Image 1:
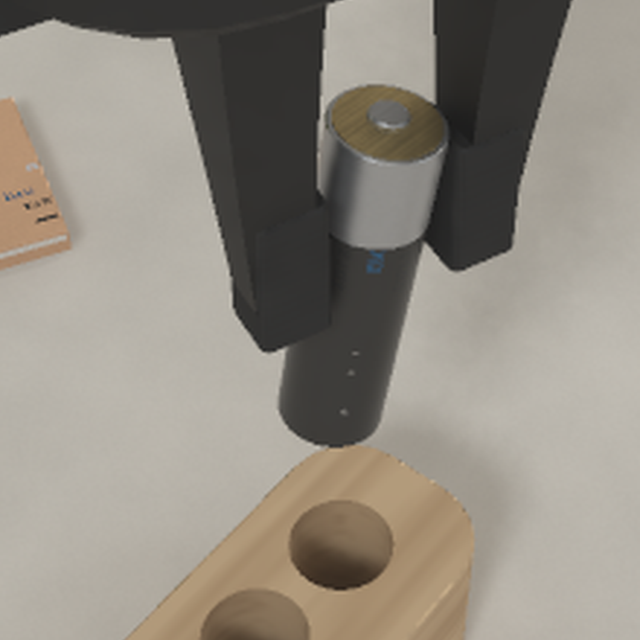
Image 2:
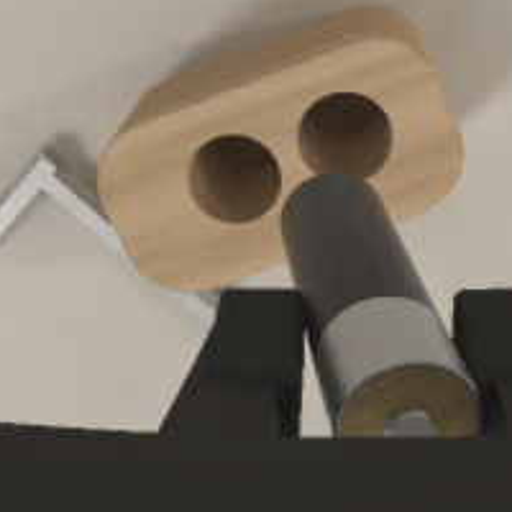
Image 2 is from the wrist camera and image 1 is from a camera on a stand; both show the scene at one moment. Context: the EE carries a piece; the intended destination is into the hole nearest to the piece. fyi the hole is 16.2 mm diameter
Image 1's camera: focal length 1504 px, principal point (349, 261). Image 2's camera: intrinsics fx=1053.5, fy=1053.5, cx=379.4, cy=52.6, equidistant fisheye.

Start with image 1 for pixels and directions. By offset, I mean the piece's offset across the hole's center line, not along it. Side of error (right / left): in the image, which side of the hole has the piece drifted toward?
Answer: Left

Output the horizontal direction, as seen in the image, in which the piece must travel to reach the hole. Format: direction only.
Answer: right

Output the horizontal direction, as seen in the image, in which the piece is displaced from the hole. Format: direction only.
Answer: left

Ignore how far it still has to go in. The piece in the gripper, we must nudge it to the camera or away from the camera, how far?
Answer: Away from the camera, 1.3 mm.

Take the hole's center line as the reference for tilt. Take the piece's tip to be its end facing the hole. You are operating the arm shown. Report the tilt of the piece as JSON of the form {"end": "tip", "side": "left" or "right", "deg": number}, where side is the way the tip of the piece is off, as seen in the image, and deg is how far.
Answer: {"end": "tip", "side": "left", "deg": 8}

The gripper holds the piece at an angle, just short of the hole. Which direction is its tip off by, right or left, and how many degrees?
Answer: Left, 8 degrees

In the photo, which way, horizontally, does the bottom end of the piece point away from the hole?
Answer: Left

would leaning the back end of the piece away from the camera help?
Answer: no

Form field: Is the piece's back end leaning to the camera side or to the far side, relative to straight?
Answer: The back end leans 3° to the far side.

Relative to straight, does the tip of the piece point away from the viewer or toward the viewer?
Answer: toward
